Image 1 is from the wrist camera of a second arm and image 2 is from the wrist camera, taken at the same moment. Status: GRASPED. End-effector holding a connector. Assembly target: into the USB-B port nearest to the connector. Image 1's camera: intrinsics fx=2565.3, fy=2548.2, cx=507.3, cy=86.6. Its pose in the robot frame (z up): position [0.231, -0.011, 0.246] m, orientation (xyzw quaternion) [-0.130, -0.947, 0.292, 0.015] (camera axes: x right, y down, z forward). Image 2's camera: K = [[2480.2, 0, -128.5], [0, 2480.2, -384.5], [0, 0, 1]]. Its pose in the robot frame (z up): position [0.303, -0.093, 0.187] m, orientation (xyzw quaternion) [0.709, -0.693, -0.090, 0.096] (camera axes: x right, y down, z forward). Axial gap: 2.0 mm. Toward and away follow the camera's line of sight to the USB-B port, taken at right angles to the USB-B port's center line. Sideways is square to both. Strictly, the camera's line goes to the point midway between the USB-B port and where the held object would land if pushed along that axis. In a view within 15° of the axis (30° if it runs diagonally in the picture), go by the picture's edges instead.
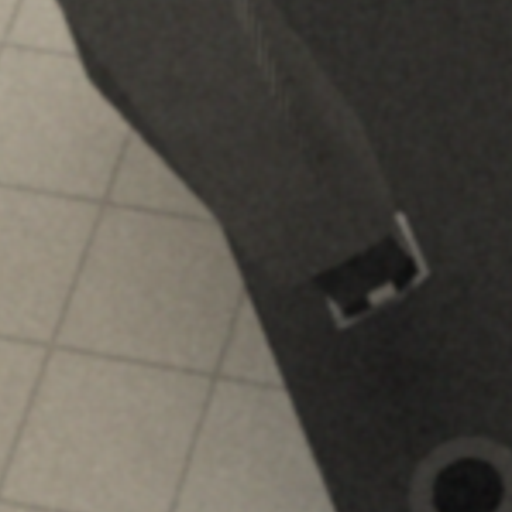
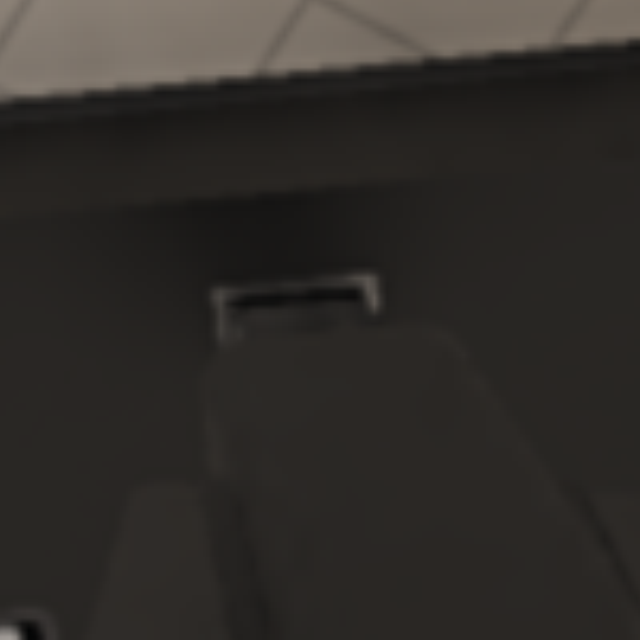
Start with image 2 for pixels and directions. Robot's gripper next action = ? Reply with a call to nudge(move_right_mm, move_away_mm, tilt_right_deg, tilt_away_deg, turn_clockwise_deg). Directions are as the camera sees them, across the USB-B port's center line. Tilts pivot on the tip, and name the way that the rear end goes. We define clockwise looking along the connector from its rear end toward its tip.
nudge(0.0, 0.0, -1, 7, 0)
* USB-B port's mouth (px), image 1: (368, 263)
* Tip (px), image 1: (362, 253)
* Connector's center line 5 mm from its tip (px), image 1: (342, 229)
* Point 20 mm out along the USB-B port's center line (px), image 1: (313, 149)
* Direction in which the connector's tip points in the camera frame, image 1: [0.28, 0.45, 0.85]
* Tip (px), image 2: (305, 365)
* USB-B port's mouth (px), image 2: (299, 351)
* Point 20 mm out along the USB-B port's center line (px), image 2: (364, 519)
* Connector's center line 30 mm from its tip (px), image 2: (401, 569)
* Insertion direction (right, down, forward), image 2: [0.01, -0.13, 0.99]
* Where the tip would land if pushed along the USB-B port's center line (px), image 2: (300, 350)
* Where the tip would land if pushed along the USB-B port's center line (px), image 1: (367, 263)
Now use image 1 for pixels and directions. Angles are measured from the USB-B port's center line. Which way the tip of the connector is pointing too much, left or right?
It points too much to the right.
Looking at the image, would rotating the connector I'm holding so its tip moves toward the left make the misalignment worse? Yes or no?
No
